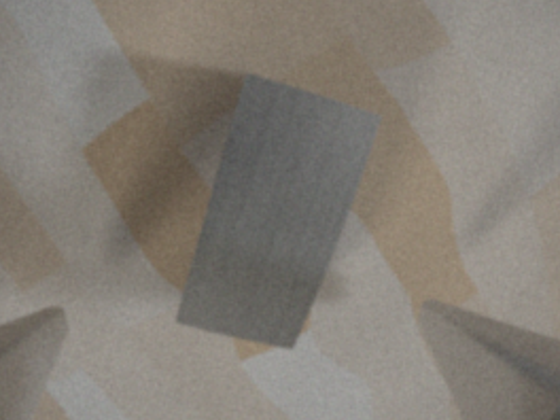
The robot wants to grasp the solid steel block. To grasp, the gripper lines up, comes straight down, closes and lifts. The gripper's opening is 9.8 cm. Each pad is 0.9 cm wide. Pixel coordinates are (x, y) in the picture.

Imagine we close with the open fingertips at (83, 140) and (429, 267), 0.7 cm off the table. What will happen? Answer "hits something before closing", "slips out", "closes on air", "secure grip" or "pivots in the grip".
secure grip
